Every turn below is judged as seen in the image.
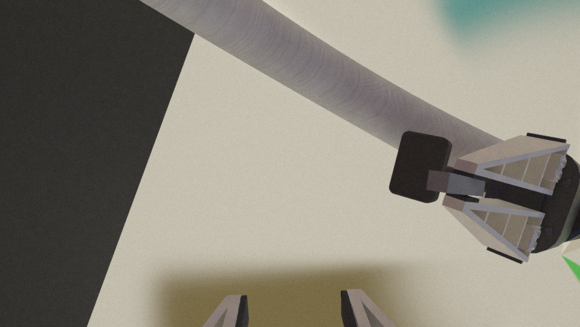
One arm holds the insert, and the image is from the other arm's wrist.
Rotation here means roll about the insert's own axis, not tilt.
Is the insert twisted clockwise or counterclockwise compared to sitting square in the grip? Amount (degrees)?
counterclockwise, 9 degrees
